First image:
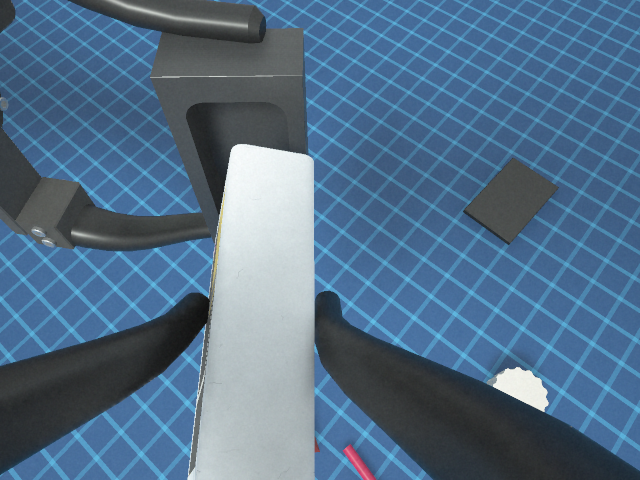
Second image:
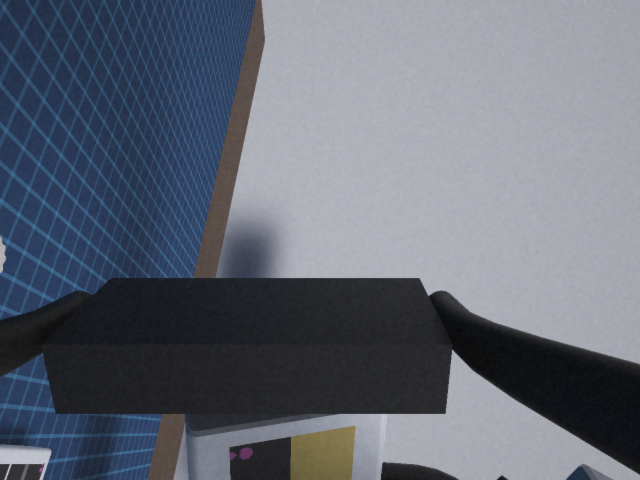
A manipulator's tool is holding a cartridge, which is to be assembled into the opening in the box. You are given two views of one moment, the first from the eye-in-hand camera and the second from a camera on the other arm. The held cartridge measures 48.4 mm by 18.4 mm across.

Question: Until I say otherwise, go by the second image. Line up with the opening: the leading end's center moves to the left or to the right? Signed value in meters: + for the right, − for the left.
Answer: -0.0004

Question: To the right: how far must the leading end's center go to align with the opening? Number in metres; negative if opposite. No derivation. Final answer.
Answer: -0.0004

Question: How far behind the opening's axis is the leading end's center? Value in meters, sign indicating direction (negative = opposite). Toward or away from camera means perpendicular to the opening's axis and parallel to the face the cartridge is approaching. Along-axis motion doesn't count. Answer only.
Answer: 0.0029

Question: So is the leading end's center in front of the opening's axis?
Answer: no

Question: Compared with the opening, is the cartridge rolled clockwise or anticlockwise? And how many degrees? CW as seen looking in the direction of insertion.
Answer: clockwise, 16 deg

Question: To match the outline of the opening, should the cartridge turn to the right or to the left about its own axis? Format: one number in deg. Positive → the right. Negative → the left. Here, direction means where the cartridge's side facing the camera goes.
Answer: -16

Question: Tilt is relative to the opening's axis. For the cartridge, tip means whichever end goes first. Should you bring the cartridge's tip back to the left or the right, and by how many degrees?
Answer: The left, 2°

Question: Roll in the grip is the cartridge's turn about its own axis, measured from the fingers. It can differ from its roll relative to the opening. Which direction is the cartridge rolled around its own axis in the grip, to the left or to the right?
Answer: right
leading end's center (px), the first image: (257, 206)
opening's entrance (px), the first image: (249, 178)
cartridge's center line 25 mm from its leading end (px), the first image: (251, 296)
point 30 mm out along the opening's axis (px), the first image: (240, 277)
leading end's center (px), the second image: (286, 393)
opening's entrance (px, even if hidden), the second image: (284, 367)
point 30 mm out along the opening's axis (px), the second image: (287, 468)
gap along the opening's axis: 0.0094 m
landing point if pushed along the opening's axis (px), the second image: (285, 360)
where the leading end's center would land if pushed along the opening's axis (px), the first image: (260, 177)

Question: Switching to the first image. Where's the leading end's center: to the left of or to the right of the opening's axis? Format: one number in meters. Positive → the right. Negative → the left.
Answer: 0.0029

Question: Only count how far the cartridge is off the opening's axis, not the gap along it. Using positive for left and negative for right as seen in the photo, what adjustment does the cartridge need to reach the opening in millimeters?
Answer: +2.9 mm
